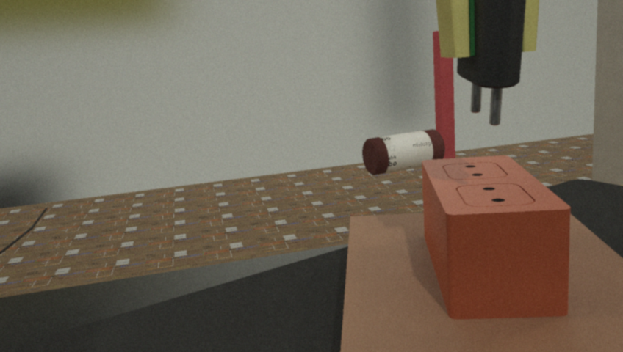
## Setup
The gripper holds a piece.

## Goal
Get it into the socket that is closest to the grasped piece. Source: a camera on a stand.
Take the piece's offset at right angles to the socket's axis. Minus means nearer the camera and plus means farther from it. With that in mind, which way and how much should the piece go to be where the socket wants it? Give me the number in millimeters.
+4.2 mm
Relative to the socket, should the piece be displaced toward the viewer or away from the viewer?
Away from the viewer
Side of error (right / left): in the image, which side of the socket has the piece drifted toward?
Left
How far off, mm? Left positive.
3.3 mm
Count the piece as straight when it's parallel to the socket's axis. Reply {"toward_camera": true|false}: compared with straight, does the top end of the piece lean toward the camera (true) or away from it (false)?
{"toward_camera": true}
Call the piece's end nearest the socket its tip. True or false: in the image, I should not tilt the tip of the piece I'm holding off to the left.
True
